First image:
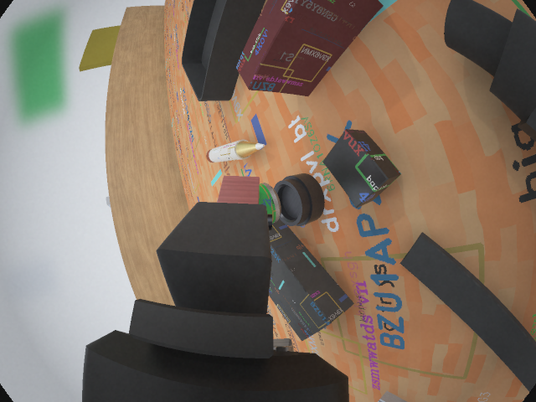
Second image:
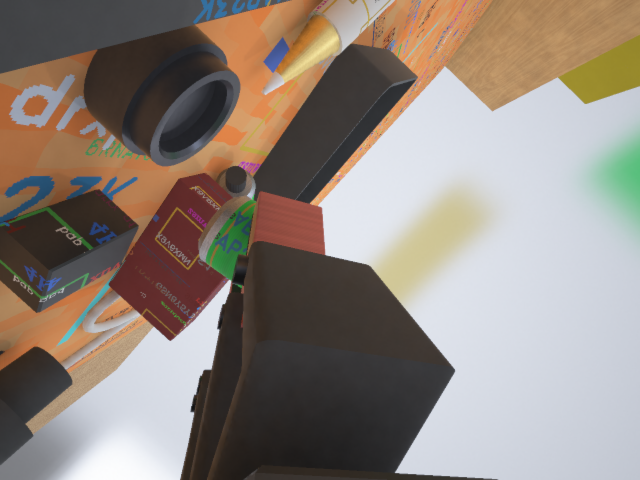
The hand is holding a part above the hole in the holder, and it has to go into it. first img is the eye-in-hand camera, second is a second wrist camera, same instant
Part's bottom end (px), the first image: [272, 201]
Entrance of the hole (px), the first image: [286, 203]
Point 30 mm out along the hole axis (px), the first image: [245, 215]
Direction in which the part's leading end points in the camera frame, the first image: [0.88, -0.28, 0.39]
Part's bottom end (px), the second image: [219, 223]
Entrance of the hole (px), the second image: [198, 121]
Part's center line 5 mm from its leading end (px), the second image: [234, 234]
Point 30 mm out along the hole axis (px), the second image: [283, 201]
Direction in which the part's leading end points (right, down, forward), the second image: [-0.82, -0.57, 0.04]
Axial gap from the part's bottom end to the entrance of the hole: 20.6 mm
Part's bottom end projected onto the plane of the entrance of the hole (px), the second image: [163, 172]
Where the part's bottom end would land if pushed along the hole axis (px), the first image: [301, 193]
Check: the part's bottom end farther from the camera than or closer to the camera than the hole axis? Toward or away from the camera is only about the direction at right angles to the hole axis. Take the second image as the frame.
Farther
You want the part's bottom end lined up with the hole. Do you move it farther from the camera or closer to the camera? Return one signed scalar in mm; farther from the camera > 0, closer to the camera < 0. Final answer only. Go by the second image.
-6.8
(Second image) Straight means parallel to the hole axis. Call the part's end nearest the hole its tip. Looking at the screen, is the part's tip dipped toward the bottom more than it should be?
Yes
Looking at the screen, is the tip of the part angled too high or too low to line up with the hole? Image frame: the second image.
Too low
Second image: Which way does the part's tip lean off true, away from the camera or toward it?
Away
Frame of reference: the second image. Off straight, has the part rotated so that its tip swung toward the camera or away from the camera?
Away from the camera
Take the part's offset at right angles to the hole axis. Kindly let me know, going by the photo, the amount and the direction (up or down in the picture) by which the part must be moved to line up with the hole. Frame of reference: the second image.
Up, 16.1 mm
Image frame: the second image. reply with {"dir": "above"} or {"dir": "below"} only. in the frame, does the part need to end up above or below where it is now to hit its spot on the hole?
{"dir": "above"}
